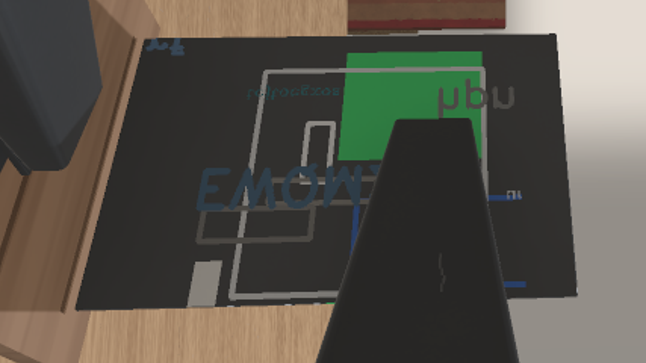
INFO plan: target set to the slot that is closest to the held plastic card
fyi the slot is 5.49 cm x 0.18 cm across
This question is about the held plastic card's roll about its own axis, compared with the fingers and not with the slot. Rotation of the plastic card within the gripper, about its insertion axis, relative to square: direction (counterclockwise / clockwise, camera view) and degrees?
counterclockwise, 22°
